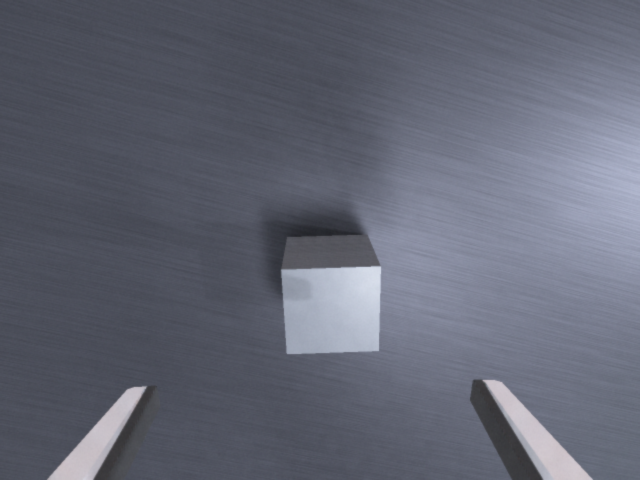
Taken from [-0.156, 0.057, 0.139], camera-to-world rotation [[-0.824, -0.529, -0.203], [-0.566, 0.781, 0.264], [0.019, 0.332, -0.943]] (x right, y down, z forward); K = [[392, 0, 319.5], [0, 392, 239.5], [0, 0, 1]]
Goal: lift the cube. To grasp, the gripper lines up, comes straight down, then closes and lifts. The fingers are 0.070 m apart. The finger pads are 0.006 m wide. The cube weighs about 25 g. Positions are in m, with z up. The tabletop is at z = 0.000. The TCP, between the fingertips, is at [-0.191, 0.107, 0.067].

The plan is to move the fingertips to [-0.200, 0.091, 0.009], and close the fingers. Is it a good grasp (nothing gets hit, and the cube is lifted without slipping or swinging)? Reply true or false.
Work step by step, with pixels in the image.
Open fingertips: [262, 261] and [457, 258]
Their height above the table: 0.009 m
Way in: clear.
The fingers overlap it by 0.021 m from their tips.
Width at the pads: 0.030 m
Once gripped, the pads press on it about 5° from head-on.
Weight: about 25 g
Center of mass: [329, 290], 0.009 m horizontally from the middle of where it's gripped
The pads can hold that.
Answer: true

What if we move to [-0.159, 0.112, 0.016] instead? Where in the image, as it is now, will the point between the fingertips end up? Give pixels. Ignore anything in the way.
[226, 252]
